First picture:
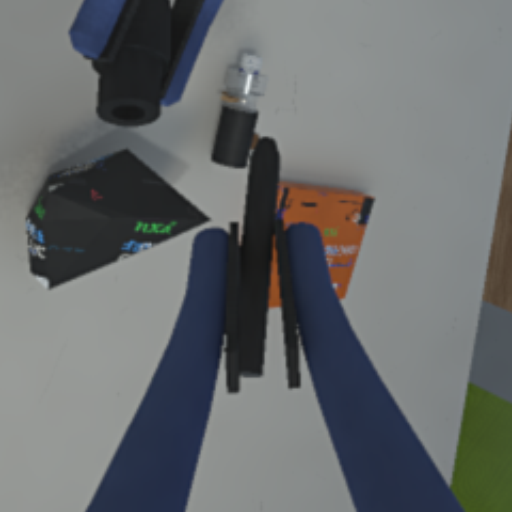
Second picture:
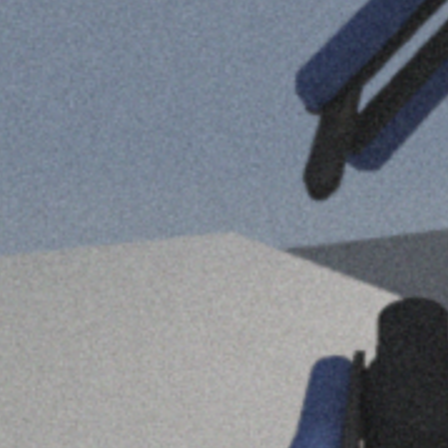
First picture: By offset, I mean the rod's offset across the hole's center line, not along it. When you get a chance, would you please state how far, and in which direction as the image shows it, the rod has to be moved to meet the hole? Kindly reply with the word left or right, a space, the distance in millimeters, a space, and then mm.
left 24.3 mm
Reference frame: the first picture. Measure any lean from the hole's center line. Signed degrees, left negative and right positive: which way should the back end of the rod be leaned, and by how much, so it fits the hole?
+8°
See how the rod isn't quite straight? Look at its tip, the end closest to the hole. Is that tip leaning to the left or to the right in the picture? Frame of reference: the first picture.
Right
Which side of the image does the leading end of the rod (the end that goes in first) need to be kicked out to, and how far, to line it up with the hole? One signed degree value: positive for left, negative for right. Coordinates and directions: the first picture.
8°
